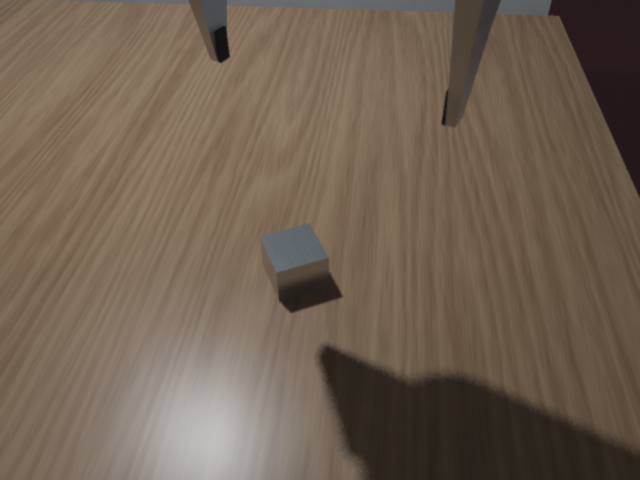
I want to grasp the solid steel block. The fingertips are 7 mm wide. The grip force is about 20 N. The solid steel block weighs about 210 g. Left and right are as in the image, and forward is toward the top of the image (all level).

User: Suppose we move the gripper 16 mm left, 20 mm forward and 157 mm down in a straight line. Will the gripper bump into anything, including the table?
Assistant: Yes.
